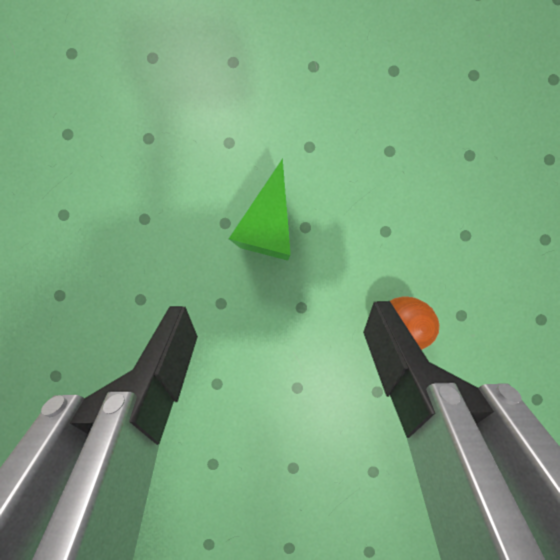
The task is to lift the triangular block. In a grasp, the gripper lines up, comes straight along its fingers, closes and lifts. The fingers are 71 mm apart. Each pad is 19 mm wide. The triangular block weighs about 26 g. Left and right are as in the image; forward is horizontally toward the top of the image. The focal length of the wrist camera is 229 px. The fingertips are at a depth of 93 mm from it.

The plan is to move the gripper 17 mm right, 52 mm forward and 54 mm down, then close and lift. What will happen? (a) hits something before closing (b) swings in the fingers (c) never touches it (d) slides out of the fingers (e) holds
a

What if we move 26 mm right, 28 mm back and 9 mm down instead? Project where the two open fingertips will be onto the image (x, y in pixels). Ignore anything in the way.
(259, 381) and (419, 377)

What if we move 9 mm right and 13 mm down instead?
(223, 317) and (377, 313)

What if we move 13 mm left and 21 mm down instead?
(182, 314) and (326, 310)

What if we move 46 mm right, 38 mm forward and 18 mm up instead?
(311, 216) and (527, 211)
